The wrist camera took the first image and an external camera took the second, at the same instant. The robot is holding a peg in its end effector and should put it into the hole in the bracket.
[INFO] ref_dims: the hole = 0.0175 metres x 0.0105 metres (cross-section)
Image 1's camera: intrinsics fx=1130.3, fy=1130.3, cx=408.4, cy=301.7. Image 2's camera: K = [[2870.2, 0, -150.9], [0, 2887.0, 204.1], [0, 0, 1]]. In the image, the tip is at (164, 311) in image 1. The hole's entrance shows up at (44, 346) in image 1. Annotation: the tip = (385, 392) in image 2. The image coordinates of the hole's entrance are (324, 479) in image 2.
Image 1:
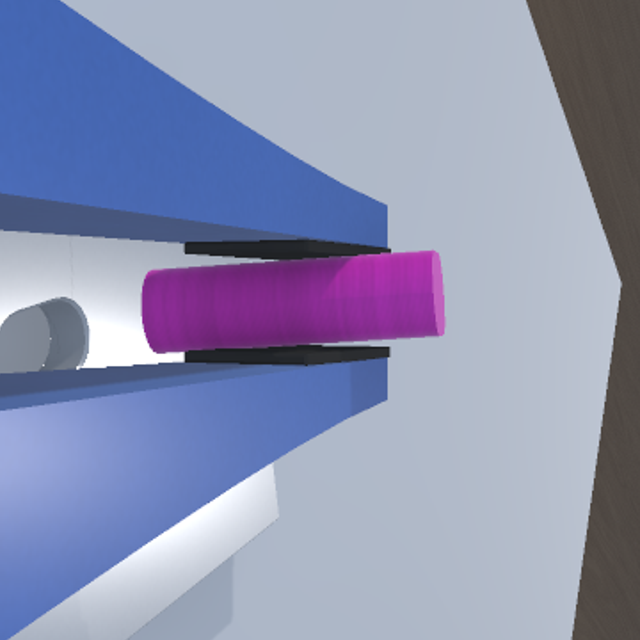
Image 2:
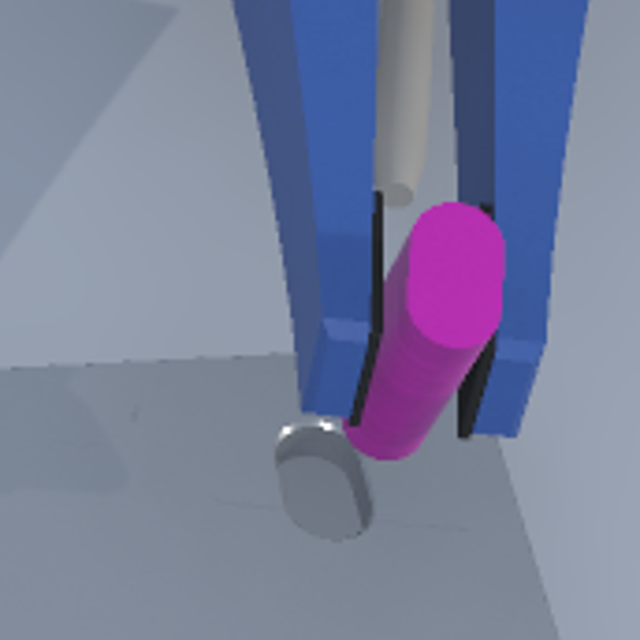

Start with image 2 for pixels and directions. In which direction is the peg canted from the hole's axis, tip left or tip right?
left
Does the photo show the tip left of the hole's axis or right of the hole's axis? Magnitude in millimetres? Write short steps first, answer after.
Tip at (385, 392), hole at (324, 479)
Gap along the axis ≈ 18.3 mm
Pushed straight in, it lands at (361, 487)
Its miss has a component of 38.0 px right
Scale that way ≈ 8.26 px/mm
Offset = 38.0 / 8.26 = 4.6 mm
Answer: right, 4.6 mm
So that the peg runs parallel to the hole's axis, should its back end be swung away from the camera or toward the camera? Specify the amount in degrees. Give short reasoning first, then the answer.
Tip at (385, 392)
30 mm back along its center line: (446, 290)
If it were straight, that would be at (430, 220)
The difference has a component of 55.5 px toward the camera
At about 6.59 px/mm, that's 55.5 / 6.59 = 8.4 mm
Its back end leans asin(8.4 / 30) = 16° that way, so its tip points away from the camera
Answer: away, 16°
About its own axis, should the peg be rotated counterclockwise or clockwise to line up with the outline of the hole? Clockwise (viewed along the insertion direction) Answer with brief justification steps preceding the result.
Across its tip, its midline runs from (343, 386) to (428, 399)
Matched to the hole, that would run from (343, 395) to (428, 390)
So it's rolled about 13° clockwise
Answer: counterclockwise
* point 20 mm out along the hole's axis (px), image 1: (173, 348)
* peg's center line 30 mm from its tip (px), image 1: (404, 296)
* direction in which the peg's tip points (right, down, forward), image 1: [-0.99, 0.06, 0.10]
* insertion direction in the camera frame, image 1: [-0.92, 0.00, 0.39]
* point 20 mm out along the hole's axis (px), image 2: (349, 375)
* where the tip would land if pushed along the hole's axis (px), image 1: (47, 311)
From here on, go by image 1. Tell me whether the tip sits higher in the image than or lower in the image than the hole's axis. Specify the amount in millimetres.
higher, 4.6 mm
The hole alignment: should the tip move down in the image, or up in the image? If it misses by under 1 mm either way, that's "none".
down
